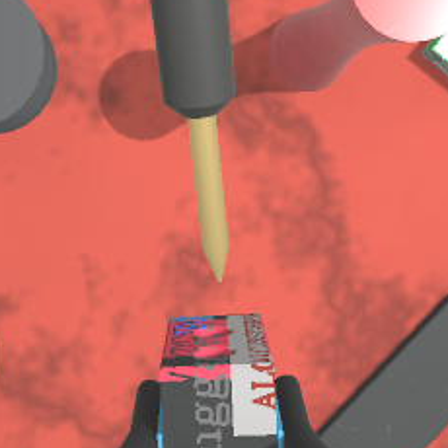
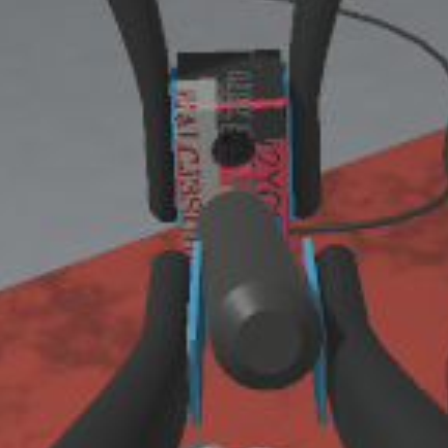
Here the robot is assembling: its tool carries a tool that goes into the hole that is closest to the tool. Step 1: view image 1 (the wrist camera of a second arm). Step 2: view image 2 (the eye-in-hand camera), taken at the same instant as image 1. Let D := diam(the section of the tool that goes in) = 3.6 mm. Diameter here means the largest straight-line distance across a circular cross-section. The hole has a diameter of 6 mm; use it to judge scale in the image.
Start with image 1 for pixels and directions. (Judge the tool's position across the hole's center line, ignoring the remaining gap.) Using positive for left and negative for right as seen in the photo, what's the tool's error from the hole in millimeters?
-1 mm

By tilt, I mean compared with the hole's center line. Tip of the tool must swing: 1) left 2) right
1

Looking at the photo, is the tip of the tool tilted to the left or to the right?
To the right.

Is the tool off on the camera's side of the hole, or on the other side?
the other side

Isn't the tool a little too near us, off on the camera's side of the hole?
No

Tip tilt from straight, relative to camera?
17.4° away from the camera.
